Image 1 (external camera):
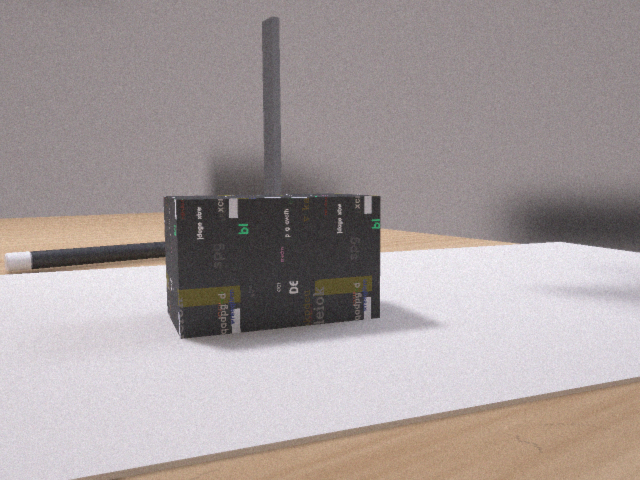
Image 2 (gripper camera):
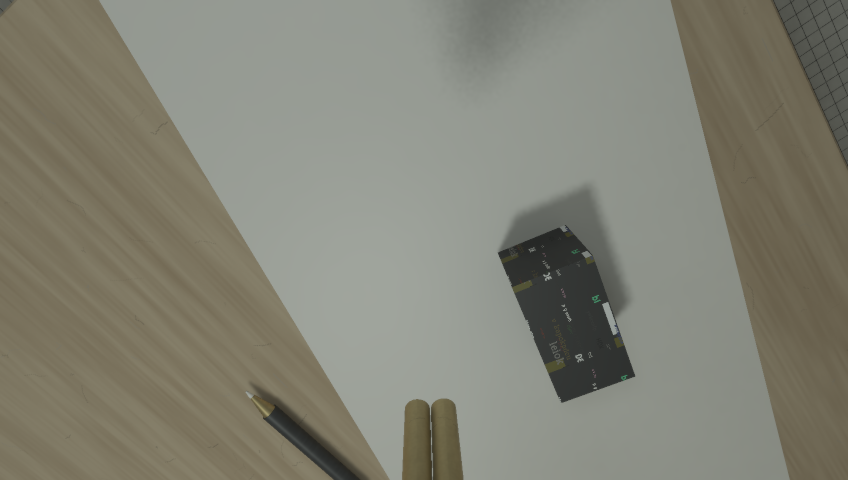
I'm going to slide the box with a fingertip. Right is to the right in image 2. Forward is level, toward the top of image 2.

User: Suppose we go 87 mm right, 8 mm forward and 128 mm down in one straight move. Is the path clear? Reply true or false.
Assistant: false
